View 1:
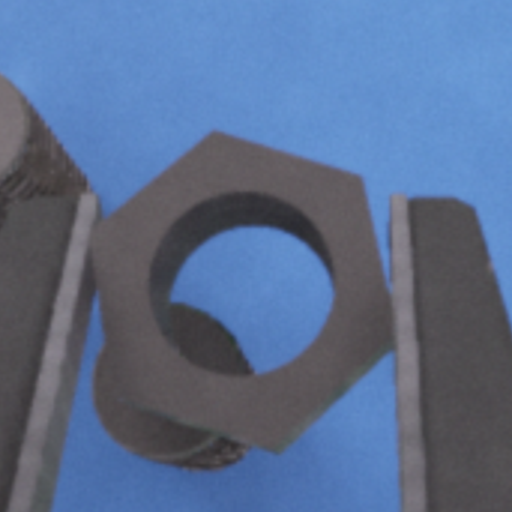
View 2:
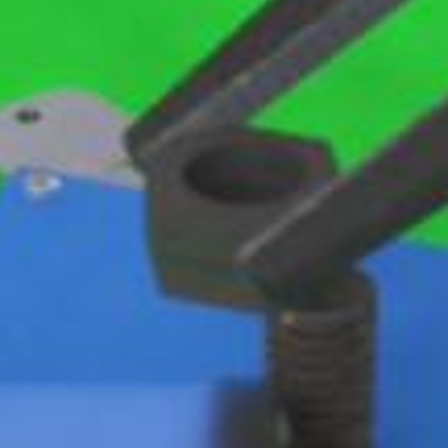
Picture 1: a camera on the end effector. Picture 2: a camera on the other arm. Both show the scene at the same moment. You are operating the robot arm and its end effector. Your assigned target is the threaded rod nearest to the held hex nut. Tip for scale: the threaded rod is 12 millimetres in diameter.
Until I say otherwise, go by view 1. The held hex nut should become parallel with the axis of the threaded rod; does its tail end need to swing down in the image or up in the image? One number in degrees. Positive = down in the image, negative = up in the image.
0
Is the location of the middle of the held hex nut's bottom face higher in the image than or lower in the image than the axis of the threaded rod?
higher
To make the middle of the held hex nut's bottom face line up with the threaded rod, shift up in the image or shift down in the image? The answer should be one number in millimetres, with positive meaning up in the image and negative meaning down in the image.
-5
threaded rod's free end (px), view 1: [167, 379]
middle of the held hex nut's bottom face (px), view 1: [252, 307]
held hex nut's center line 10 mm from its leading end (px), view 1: [241, 281]
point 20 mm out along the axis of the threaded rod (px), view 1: [118, 341]
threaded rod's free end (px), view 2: [320, 286]
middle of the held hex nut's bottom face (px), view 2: [245, 261]
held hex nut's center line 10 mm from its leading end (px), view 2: [245, 175]
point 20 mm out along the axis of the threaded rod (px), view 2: [323, 111]
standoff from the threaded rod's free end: 1 mm
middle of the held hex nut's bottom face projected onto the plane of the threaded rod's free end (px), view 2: [245, 269]
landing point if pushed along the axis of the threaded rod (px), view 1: [253, 309]
